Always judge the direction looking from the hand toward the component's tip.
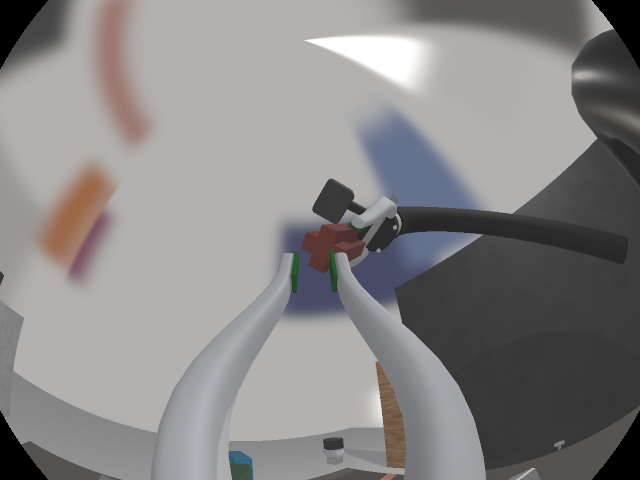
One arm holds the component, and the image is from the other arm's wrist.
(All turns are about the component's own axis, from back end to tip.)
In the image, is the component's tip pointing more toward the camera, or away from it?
toward
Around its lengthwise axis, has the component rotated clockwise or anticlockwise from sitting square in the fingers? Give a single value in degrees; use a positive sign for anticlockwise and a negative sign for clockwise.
-14
